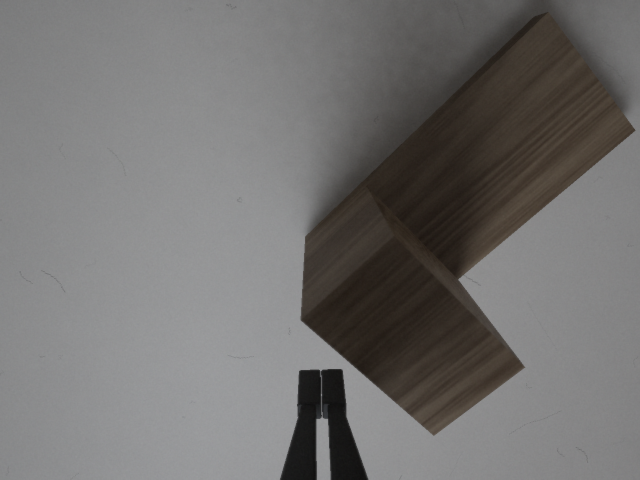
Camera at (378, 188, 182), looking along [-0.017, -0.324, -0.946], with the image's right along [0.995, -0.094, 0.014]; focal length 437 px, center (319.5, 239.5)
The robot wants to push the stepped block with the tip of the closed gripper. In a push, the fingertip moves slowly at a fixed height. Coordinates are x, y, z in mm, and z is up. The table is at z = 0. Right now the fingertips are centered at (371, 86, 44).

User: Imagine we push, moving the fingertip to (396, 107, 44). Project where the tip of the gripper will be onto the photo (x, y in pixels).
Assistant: (384, 322)

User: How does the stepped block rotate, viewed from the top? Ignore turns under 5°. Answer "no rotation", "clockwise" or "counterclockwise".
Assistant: no rotation

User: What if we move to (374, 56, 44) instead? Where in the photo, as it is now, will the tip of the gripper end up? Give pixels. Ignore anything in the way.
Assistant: (336, 439)

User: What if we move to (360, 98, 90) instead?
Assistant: (280, 450)

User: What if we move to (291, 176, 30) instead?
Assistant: (63, 151)
